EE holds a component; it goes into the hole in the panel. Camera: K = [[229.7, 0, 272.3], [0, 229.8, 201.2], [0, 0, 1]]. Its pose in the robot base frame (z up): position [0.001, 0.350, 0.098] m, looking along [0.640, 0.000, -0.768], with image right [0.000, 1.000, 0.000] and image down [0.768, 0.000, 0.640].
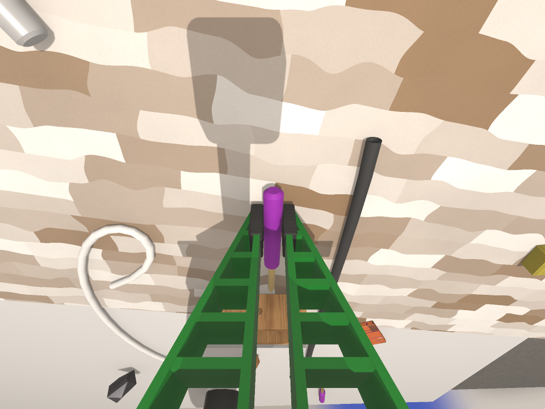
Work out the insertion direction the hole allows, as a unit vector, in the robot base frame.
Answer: [1.00, 0.00, 0.00]
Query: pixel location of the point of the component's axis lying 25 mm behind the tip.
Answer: (271, 274)
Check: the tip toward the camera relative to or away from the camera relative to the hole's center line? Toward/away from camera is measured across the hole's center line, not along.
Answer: Away
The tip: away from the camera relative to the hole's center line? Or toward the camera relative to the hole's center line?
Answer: Away
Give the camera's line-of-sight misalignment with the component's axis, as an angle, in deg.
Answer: 27.1
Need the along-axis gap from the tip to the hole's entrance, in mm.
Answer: 11.2
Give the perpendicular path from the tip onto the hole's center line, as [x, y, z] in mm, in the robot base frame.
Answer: [0.0, -9.5, 9.5]
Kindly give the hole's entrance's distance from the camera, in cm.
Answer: 19.7 cm
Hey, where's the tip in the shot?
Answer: (271, 292)
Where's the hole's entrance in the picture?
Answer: (258, 311)
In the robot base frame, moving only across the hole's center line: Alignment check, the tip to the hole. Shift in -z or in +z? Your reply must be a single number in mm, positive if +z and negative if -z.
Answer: +9.5
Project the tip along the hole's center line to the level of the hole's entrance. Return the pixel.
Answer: (271, 299)
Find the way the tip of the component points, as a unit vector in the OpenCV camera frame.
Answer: [-0.02, 0.75, 0.66]
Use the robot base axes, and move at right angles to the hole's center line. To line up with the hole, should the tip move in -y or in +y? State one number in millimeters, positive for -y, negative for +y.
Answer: +9.5
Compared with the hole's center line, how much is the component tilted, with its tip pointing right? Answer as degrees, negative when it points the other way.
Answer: -0.9
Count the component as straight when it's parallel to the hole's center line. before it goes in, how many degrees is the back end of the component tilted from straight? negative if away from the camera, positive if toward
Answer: +1.6°
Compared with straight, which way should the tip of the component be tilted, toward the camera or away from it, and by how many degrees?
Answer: Toward the camera, 1.6°
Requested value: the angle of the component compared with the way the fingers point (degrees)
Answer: 88.4
